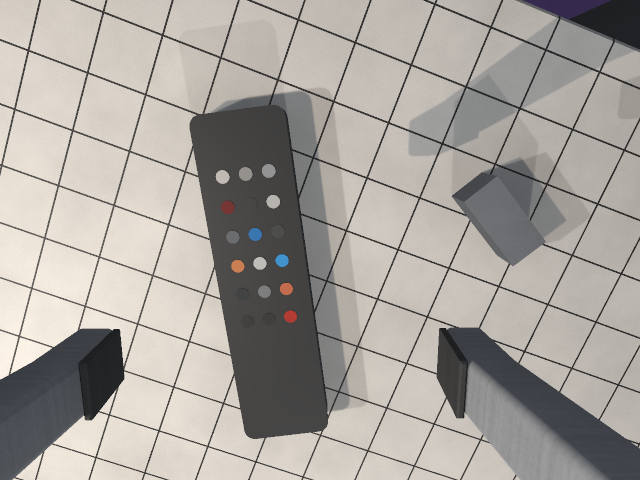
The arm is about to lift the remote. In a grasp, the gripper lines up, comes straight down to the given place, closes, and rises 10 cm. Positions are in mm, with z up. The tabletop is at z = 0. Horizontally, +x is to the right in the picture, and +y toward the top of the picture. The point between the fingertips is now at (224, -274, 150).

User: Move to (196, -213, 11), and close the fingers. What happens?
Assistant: It's held firmly, and lifts cleanly.

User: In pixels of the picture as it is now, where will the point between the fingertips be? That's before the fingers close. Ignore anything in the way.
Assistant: (244, 127)

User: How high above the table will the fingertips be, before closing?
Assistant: 11 mm

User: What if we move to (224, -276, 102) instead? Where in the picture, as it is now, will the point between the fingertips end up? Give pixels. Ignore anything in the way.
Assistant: (290, 299)

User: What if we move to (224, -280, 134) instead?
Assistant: (284, 348)

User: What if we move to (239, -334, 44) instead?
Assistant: (327, 370)

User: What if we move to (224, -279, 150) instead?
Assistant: (280, 371)

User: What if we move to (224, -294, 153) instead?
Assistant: (281, 422)

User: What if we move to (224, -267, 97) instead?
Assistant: (290, 273)

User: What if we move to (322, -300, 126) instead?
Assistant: (583, 391)
